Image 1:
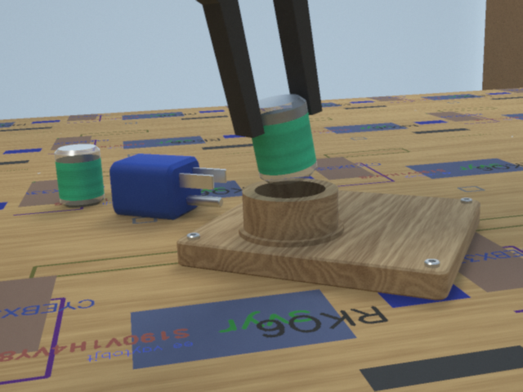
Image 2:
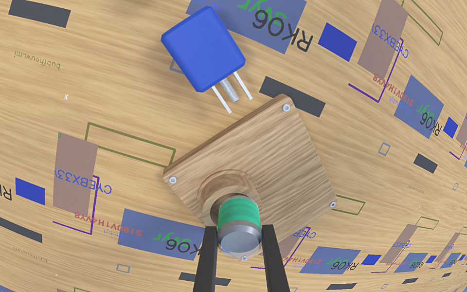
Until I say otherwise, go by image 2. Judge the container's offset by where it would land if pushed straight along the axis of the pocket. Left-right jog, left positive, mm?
3.8 mm
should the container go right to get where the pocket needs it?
no
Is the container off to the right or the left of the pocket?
It's off to the right.
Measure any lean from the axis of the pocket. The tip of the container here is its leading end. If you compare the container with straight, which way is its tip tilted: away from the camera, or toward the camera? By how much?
Away from the camera, 3 degrees
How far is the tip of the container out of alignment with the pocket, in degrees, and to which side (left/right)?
10 degrees, right
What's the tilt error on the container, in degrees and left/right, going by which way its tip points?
10° right
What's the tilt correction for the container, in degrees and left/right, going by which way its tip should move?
10° left
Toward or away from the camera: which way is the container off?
Toward the camera
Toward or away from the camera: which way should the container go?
Away from the camera
